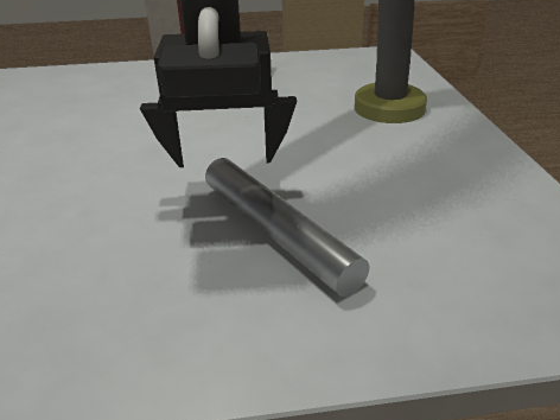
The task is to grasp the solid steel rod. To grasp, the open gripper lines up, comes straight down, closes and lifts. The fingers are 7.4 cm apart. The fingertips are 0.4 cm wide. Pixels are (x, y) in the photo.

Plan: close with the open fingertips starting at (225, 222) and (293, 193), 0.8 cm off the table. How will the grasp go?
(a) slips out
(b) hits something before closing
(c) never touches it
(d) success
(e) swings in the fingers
e
